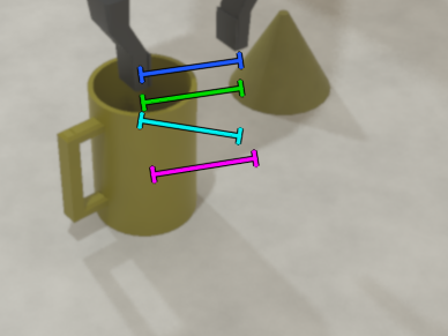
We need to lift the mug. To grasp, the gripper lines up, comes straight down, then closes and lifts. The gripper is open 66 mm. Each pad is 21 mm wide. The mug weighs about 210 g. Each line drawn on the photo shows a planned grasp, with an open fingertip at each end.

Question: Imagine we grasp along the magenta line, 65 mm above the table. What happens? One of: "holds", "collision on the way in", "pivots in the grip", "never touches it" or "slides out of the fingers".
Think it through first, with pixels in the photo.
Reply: Open fingertips: [153, 174] and [255, 158]
Way in: clear.
Between the pads: nothing. They close 3 mm to the side of it.
Answer: never touches it
